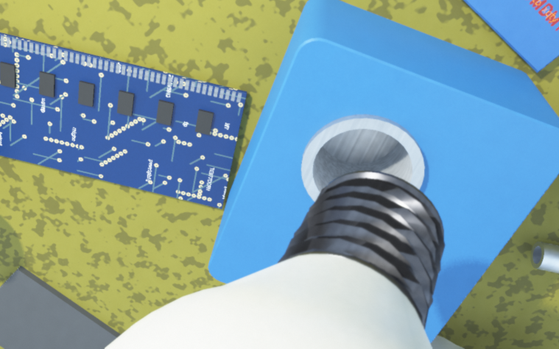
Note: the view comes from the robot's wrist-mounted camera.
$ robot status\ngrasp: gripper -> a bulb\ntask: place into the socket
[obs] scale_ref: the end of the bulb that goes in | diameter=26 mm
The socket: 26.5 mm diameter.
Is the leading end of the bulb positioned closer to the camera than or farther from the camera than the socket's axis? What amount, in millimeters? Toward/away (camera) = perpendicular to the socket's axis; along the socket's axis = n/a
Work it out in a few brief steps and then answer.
Leading end at (377, 224), socket at (361, 172)
Gap along the axis ≈ 41.3 mm
Pushed straight in, it lands at (368, 124)
Its miss has a component of 46.8 px closer to the camera
Scale that way ≈ 3.29 px/mm
Offset = 46.8 / 3.29 = 14.2 mm
Final answer: Closer, 14.2 mm
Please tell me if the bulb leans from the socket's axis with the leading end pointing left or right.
Right
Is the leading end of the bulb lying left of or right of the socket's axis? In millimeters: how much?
Right, 2.6 mm
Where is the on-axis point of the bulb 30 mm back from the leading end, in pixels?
(331, 339)
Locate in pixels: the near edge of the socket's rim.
(358, 129)
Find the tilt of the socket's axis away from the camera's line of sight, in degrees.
33°
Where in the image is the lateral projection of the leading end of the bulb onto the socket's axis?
(369, 280)
